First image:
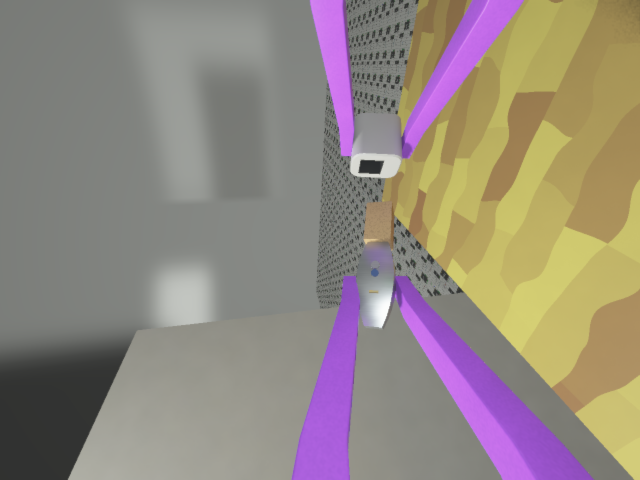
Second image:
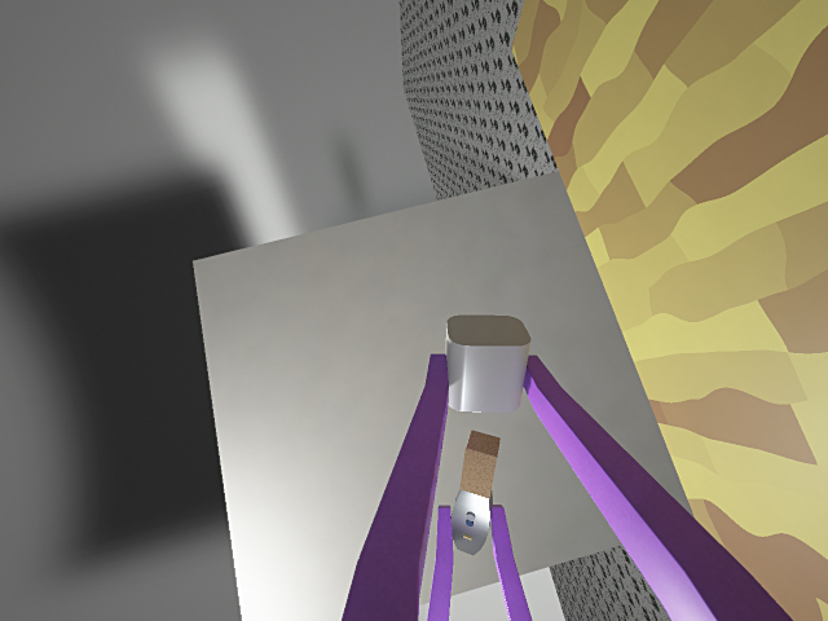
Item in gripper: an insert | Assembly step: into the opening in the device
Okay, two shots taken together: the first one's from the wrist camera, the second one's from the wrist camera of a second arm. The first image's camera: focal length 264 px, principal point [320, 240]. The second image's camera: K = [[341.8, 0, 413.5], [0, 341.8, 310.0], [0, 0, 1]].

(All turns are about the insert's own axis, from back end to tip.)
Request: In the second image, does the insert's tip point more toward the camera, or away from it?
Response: Toward

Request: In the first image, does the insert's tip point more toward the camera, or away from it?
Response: Away

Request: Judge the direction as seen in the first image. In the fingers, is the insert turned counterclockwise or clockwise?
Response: Counterclockwise
